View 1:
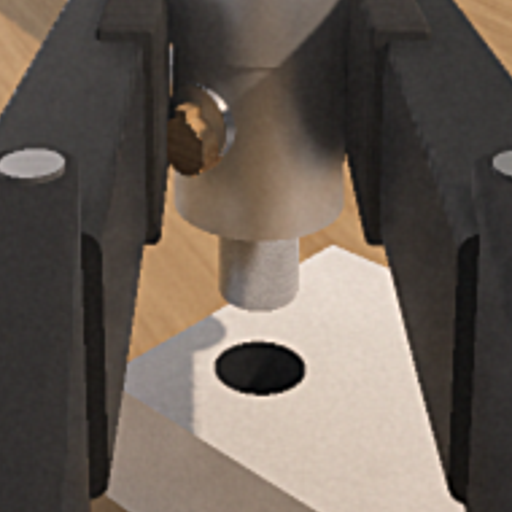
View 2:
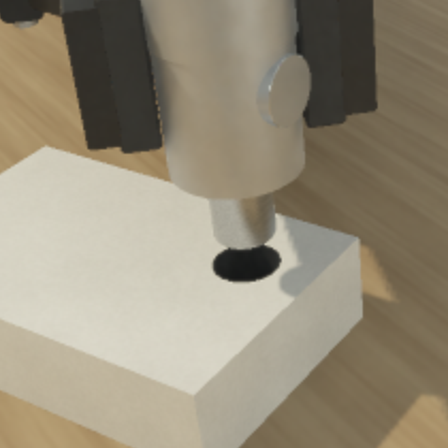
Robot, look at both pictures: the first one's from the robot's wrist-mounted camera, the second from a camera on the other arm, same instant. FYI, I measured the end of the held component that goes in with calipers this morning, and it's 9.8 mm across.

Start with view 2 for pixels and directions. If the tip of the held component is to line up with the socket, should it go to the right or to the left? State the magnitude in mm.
Left, 0.3 mm
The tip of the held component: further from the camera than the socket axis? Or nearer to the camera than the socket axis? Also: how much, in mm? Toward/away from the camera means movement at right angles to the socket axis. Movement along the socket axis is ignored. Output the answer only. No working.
Nearer, 3.6 mm
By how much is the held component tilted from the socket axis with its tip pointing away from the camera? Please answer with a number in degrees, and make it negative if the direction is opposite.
0
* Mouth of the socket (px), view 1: [259, 367]
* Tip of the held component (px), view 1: [258, 290]
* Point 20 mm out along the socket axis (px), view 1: [260, 214]
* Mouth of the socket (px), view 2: [246, 262]
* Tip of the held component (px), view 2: [245, 232]
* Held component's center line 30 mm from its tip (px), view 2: [223, 50]
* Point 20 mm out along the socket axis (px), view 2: [233, 152]
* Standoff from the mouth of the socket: 8.0 mm
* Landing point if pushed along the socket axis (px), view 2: [250, 275]
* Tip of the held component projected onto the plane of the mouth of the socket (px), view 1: [258, 349]
